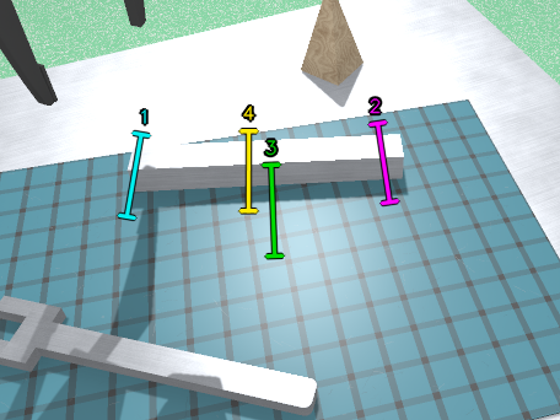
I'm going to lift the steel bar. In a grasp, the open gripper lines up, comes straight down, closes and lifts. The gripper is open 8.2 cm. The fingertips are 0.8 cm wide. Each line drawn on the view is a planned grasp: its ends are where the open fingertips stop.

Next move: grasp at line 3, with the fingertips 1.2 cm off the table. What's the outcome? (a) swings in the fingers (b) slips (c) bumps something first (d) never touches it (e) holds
c
